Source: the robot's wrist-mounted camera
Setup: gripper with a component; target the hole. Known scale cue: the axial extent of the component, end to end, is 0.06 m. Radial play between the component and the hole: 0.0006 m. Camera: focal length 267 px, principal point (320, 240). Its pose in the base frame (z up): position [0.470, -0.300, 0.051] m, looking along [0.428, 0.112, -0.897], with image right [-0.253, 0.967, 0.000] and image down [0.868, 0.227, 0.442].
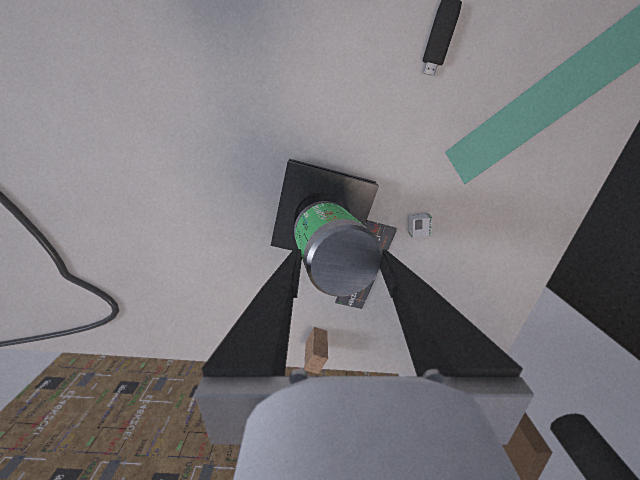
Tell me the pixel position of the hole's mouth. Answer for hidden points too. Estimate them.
(322, 220)
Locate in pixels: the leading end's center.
(322, 229)
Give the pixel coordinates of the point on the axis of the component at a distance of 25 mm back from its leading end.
(331, 241)
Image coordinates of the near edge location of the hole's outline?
(322, 194)
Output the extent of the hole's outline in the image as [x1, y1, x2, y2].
[296, 194, 348, 243]
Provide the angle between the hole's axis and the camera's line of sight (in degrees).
22 degrees
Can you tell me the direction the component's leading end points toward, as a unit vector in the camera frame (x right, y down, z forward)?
[-0.21, -0.35, 0.91]
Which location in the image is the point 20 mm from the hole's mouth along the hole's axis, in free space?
(322, 229)
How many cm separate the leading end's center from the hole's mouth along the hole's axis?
3.01 cm
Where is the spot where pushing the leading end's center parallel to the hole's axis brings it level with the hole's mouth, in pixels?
(322, 214)
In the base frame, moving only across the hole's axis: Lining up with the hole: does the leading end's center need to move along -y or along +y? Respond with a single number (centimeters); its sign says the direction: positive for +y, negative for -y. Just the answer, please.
0.14
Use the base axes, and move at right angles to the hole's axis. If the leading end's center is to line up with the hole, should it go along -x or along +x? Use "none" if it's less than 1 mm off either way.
+x
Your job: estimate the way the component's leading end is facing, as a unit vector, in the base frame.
[0.14, -0.18, -0.97]
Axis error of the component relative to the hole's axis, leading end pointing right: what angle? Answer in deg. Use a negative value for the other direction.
-12
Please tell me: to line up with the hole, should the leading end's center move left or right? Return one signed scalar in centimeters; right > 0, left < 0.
0.01
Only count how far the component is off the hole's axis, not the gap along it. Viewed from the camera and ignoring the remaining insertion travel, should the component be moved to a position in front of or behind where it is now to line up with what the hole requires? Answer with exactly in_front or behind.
behind
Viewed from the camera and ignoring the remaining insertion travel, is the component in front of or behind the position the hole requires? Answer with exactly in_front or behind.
in_front
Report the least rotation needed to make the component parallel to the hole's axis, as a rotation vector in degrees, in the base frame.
[10, 8, 0]
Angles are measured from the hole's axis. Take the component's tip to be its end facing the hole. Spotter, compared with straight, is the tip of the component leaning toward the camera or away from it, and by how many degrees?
Away from the camera, 5°
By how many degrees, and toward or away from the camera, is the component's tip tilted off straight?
5 degrees, away from the camera.
